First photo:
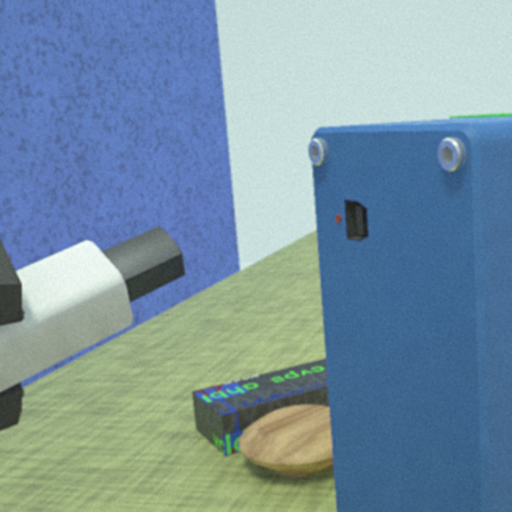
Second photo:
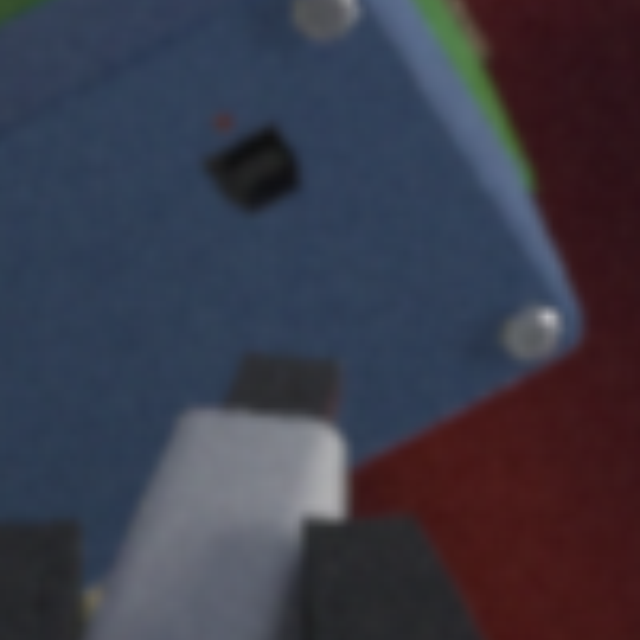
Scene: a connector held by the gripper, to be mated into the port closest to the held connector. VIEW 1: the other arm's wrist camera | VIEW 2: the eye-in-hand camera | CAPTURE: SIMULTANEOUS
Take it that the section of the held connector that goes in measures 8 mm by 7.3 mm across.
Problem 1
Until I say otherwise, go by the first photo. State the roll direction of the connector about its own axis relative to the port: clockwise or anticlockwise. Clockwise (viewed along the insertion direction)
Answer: Clockwise

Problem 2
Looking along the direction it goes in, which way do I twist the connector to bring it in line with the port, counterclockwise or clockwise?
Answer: Twist it 30° counterclockwise.

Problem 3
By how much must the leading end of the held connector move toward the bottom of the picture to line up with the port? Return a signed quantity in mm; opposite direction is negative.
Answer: -0.4

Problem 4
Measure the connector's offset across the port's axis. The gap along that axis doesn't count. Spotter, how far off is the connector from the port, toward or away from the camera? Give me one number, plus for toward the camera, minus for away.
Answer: +3.5 mm

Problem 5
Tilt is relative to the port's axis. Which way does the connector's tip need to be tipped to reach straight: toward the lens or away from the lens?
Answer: Away from the lens, by 3°.

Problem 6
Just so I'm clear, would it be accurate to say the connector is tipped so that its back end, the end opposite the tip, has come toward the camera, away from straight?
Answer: No

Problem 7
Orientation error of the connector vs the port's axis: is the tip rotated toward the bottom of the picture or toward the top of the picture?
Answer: Up

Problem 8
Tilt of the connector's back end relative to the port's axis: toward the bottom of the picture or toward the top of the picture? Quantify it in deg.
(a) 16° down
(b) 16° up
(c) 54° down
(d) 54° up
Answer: a
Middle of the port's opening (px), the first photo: (356,220)
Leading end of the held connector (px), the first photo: (173,252)
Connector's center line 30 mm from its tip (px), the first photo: (6,331)
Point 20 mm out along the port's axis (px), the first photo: (277,233)
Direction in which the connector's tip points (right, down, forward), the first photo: [0.73, -0.43, 0.53]
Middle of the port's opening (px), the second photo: (256,171)
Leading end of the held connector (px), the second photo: (293,389)
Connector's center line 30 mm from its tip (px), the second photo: (206,620)
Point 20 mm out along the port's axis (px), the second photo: (261,248)
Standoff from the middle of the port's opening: 43.6 mm
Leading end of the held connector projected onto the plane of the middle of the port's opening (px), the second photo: (275,196)
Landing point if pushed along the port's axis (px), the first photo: (366,221)
